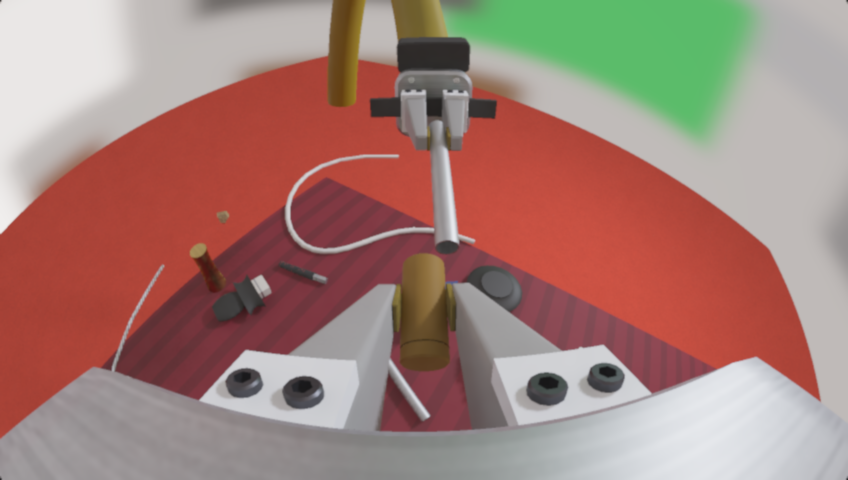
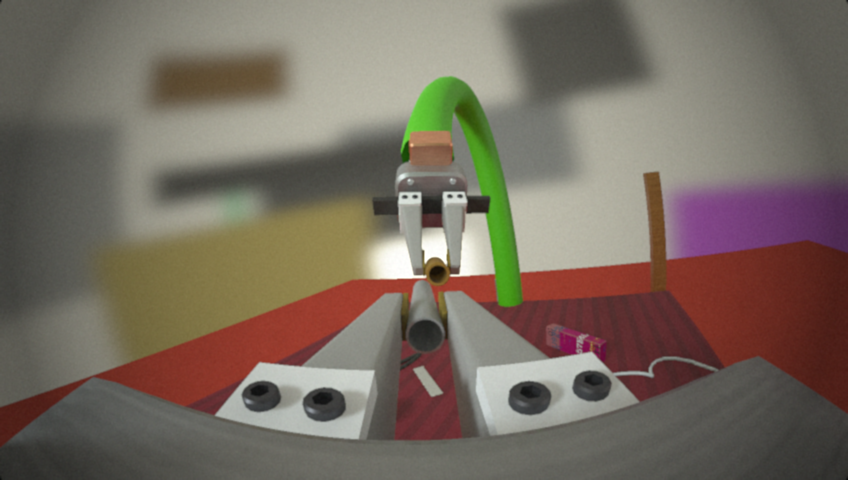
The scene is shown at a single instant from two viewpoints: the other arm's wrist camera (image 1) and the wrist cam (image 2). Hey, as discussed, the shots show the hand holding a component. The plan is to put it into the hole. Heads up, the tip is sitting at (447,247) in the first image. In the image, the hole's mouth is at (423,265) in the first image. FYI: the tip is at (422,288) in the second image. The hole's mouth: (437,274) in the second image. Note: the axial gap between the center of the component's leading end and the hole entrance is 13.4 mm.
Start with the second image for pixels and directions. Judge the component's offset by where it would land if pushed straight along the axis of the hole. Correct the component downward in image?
No
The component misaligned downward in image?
Yes
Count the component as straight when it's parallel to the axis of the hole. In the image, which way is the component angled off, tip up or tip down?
Tip down
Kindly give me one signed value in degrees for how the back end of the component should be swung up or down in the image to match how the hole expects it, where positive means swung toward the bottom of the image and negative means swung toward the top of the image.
+4°
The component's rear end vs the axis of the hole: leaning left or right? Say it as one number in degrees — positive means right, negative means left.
0
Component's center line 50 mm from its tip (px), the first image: (440,168)
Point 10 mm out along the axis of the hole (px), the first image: (423,244)
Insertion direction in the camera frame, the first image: [0.01, 0.74, -0.67]
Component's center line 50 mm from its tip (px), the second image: (423,305)
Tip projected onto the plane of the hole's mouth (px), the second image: (422,284)
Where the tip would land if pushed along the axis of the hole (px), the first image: (449,275)
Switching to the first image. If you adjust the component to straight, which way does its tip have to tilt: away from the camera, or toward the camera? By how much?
Toward the camera, 4 degrees
